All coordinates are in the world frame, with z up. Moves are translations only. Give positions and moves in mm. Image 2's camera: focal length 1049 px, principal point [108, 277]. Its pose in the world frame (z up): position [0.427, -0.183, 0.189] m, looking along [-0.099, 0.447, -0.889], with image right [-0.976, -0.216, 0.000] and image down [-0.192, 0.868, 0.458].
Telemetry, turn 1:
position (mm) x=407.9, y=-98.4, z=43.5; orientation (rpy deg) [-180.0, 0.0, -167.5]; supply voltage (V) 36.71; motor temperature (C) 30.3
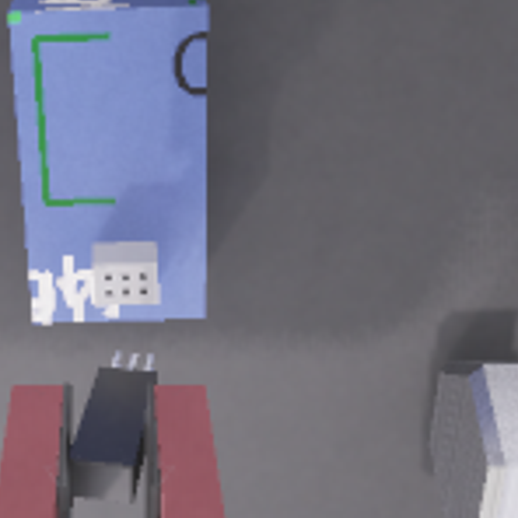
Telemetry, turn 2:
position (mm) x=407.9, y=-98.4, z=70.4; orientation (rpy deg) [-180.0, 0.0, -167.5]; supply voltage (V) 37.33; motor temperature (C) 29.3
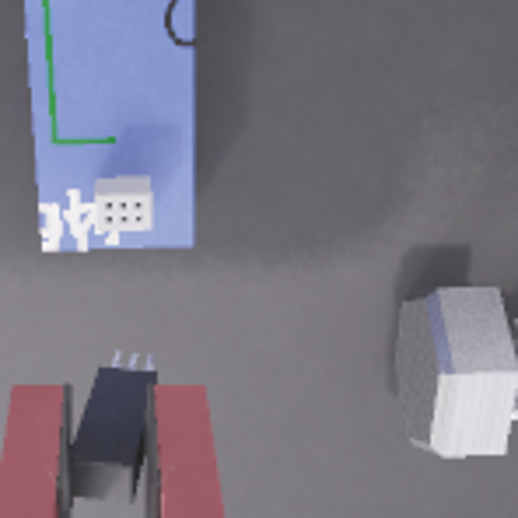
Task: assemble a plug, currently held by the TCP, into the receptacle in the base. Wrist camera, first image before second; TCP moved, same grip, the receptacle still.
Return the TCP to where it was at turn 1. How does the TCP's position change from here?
x=0.0, y=0.0, z=-26.9

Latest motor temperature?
29.3 C

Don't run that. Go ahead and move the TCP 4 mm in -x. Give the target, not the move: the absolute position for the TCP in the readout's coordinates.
x=403.9, y=-98.4, z=70.4

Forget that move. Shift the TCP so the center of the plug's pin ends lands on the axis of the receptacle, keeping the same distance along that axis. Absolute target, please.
x=411.9, y=-109.9, z=70.4
